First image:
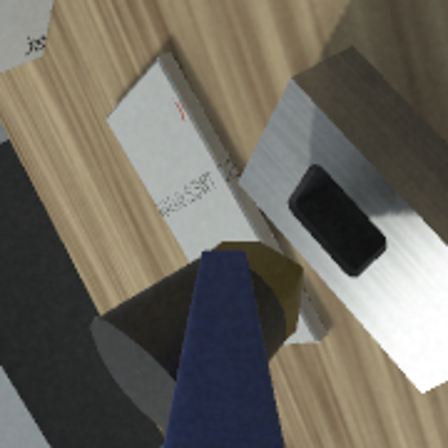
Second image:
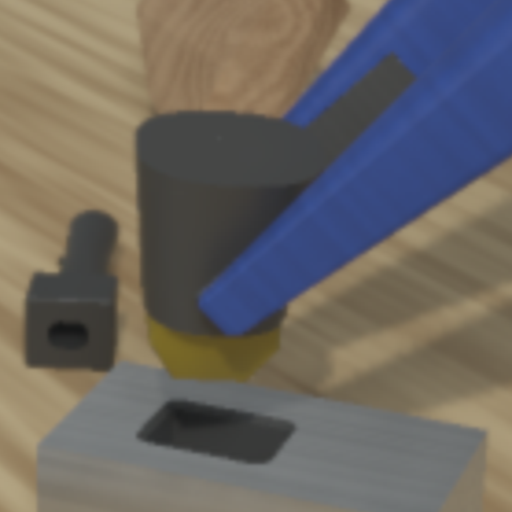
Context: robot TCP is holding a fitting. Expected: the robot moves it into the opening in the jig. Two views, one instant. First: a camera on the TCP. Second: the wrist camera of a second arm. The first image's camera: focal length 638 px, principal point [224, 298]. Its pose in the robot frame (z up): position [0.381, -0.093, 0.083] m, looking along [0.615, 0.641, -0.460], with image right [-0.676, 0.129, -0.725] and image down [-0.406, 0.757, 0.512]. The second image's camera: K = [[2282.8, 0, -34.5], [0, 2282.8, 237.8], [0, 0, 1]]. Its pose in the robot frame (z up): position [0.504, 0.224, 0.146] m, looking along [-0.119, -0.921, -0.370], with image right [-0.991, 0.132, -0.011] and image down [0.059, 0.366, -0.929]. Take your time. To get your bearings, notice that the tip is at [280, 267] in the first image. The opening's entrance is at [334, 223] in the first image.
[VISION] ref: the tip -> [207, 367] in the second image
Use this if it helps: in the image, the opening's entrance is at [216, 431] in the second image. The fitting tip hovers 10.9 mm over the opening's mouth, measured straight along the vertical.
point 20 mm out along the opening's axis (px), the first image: [249, 283]
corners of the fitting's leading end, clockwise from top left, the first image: [257, 239], [303, 266], [302, 295], [259, 268]
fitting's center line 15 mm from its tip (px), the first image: [217, 322]
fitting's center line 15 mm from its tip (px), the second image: [217, 259]
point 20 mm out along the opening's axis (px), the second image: [221, 287]
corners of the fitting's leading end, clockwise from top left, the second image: [167, 352], [242, 355], [247, 382], [170, 379]
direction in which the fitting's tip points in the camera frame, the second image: [-0.04, 0.90, 0.44]
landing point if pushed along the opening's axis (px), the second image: [204, 445]
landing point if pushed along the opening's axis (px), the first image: [323, 236]
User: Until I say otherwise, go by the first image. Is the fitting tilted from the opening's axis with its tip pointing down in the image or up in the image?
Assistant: up
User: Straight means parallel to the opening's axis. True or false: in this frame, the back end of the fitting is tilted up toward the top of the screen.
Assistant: False
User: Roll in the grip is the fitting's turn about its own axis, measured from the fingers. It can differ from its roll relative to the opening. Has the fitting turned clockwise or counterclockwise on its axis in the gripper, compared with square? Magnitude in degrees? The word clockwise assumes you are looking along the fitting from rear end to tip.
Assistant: 0°
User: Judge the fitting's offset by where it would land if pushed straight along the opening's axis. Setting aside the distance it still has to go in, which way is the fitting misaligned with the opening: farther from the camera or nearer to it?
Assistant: Farther
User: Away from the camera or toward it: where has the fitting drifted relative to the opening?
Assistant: Away from it
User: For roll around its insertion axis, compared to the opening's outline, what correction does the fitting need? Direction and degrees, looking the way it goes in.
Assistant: Clockwise 25°
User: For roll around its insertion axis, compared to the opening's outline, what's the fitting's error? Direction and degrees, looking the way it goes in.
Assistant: Counterclockwise 25°
